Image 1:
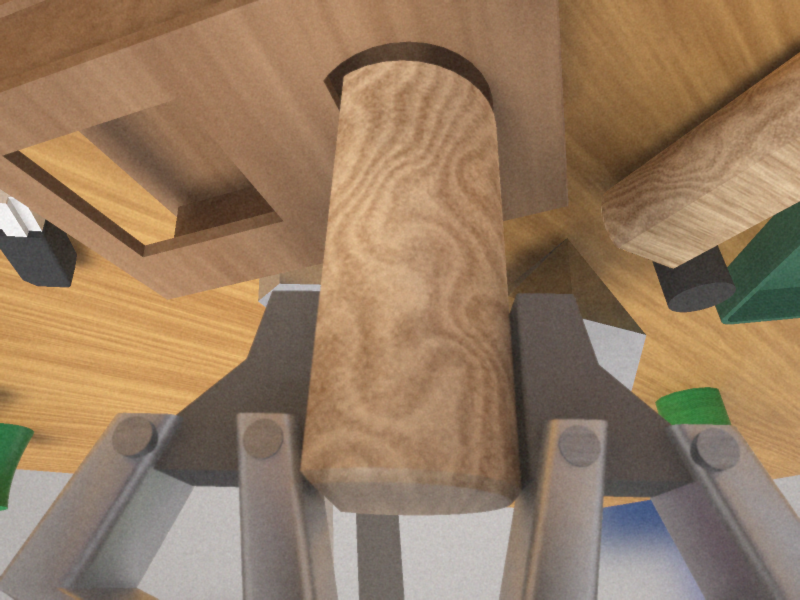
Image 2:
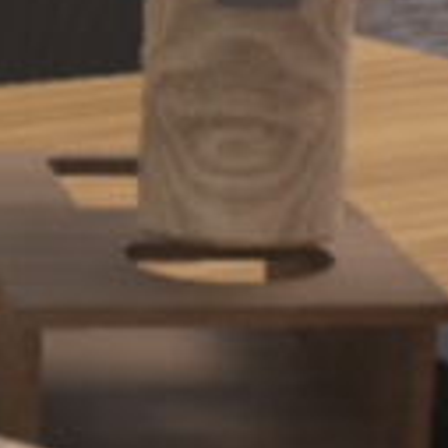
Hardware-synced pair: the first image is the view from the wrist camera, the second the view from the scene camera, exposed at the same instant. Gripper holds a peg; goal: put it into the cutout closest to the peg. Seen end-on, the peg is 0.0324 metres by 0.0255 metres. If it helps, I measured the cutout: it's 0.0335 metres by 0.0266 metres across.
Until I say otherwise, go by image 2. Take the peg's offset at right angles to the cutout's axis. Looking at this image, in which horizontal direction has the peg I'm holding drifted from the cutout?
To the right.
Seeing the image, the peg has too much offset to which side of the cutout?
The right
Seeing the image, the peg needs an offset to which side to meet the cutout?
The left
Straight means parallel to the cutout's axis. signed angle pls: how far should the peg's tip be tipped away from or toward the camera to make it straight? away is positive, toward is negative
+6°
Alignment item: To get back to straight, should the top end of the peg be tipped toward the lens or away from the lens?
The top end should be tipped 6° toward the lens.
